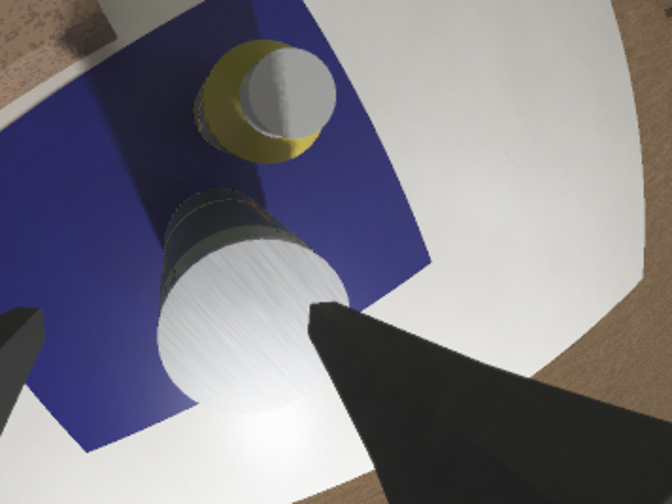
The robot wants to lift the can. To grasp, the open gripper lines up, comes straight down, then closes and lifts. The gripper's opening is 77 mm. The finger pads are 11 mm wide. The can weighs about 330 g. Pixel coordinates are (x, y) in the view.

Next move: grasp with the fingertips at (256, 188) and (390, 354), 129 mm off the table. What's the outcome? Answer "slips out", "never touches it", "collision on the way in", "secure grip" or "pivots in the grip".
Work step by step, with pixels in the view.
Way in: clear.
Between the pads: nothing. They close 7 mm short of it.
Answer: never touches it
